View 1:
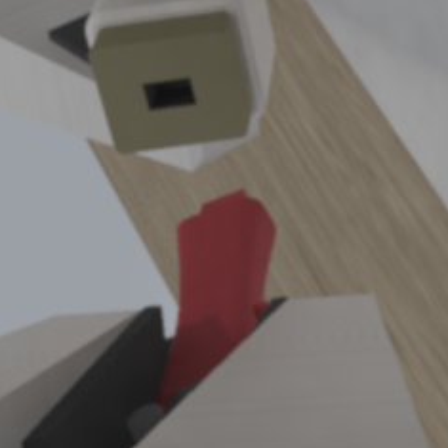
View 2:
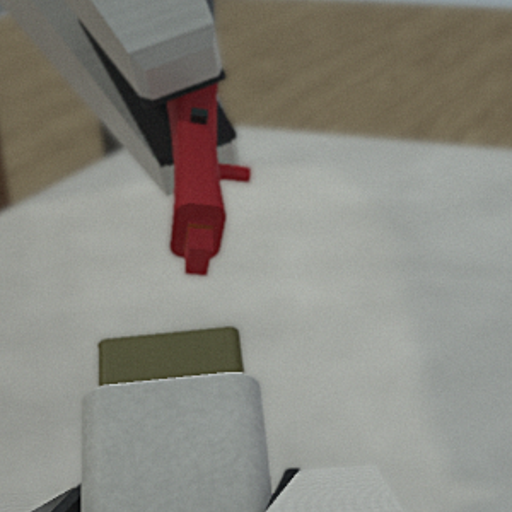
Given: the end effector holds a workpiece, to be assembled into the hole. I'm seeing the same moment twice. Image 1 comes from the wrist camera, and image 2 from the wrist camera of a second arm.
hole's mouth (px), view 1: [169, 94]
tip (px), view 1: [228, 205]
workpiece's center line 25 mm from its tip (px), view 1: [216, 360]
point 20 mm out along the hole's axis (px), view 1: [143, 183]
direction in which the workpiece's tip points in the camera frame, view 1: [-0.14, -0.50, 0.86]
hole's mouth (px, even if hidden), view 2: [177, 379]
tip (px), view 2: [198, 262]
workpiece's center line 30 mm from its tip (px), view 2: [193, 96]
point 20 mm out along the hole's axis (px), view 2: [169, 231]
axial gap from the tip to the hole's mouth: 22.5 mm
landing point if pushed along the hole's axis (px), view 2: [210, 423]
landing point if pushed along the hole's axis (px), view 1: [248, 103]
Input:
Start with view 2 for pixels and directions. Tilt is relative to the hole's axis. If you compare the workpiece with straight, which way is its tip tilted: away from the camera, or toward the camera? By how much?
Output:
Toward the camera, 3 degrees
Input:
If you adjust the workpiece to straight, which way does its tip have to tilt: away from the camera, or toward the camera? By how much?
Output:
Away from the camera, 3 degrees
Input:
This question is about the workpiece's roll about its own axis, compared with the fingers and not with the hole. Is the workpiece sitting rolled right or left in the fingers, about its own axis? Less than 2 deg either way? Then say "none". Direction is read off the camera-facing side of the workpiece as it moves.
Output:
right
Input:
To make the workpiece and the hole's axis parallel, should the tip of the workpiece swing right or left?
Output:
right
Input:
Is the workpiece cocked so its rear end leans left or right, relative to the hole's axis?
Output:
right
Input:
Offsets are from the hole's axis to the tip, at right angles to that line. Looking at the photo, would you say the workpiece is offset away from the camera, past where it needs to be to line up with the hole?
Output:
Yes
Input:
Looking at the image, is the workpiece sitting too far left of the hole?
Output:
No
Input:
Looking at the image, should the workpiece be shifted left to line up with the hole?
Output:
Yes
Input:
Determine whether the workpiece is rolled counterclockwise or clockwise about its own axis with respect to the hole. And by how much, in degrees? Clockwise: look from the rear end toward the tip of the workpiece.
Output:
counterclockwise, 13 deg
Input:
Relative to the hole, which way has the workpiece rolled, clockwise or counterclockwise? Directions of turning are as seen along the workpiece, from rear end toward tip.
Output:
counterclockwise
